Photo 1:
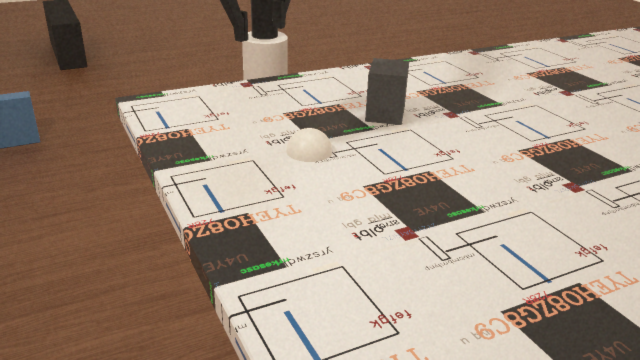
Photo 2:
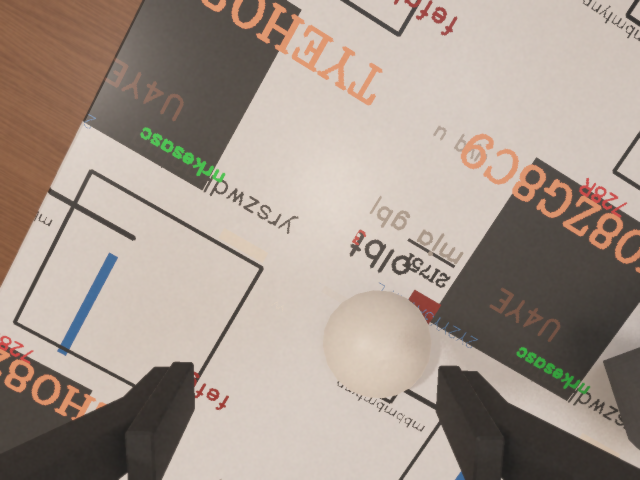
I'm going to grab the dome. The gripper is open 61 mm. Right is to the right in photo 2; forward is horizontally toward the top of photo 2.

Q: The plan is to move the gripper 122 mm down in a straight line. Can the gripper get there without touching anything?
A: Yes
